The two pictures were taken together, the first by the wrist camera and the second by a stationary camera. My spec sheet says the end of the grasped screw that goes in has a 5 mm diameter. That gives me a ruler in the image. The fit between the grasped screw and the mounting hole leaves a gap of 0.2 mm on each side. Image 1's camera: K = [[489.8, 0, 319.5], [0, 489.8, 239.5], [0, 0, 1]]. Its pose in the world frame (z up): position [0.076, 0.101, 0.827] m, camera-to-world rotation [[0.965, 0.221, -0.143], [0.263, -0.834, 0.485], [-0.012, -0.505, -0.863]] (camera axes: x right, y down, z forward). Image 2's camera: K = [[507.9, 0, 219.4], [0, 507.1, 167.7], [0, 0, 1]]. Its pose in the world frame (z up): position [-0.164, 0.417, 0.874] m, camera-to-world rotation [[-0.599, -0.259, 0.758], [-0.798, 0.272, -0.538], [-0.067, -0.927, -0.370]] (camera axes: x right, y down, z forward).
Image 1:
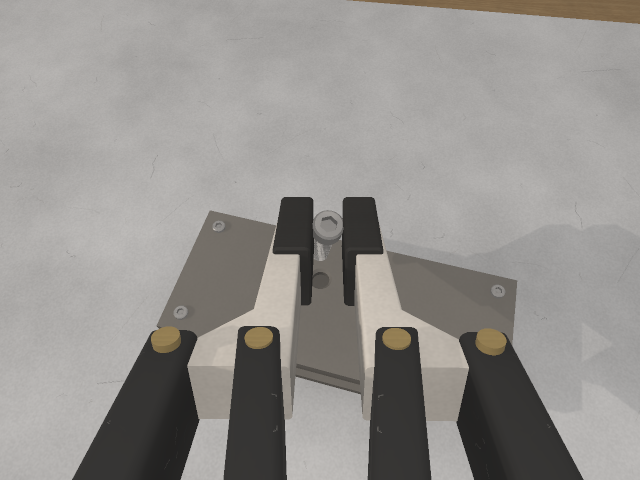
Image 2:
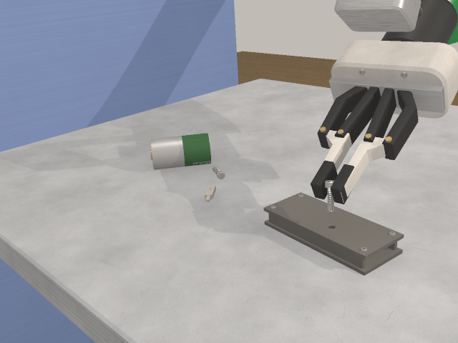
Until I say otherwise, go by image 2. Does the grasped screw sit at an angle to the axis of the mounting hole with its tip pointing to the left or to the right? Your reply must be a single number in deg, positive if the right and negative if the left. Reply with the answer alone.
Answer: 2
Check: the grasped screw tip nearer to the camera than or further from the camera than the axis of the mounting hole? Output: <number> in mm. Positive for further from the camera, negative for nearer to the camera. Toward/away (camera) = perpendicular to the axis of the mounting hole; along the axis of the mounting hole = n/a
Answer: -1.3
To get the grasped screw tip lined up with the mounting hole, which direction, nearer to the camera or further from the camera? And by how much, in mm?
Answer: 1.3 mm further
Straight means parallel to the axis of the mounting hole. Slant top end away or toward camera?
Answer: toward
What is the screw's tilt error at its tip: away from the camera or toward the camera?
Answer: The tip is off by 12° toward the camera.
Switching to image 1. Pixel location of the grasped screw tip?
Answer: (319, 253)
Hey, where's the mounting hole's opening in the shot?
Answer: (320, 278)
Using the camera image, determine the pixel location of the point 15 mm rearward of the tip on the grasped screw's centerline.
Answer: (325, 234)
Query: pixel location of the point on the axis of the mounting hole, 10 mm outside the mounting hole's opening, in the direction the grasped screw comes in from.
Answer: (320, 263)
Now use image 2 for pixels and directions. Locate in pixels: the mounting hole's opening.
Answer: (331, 226)
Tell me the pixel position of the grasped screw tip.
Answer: (330, 210)
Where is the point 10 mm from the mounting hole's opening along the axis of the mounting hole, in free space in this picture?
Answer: (331, 214)
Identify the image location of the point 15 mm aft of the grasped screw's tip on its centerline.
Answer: (330, 190)
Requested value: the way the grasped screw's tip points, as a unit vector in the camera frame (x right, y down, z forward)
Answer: [0.05, 0.98, 0.17]
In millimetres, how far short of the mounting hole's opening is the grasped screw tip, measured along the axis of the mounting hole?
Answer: 13.4 mm
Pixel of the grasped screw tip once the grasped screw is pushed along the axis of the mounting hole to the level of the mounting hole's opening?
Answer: (330, 227)
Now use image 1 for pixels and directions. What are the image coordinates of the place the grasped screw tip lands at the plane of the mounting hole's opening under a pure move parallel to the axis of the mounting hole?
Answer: (320, 274)
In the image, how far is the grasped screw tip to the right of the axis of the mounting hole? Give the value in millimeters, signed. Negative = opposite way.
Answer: -0.1
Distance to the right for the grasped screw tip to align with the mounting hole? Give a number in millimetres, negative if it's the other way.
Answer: 0.1
